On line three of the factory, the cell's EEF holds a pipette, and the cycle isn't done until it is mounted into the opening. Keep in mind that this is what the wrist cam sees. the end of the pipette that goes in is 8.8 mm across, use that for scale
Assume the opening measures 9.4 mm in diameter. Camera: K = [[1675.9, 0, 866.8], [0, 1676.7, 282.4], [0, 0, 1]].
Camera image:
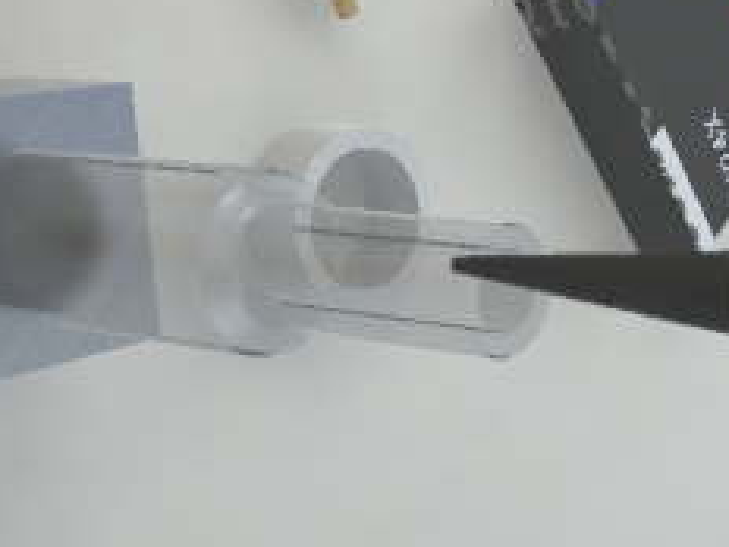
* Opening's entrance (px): (507, 291)
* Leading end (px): (455, 264)
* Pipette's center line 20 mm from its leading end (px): (629, 282)
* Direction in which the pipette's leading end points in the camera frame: [-0.95, -0.09, 0.29]
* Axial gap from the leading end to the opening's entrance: 1.2 mm
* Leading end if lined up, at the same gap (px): (515, 292)
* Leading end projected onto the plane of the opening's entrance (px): (446, 263)
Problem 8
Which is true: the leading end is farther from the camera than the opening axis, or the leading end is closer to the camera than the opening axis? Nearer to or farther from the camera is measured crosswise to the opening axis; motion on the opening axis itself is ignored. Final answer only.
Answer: Closer
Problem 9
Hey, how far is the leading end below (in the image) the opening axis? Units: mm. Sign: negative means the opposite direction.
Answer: -2.3
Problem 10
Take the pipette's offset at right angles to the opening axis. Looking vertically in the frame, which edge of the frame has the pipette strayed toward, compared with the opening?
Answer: The top edge
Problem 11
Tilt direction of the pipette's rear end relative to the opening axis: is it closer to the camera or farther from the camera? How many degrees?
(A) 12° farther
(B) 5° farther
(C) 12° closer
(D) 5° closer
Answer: A
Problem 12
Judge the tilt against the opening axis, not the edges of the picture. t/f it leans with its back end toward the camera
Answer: false
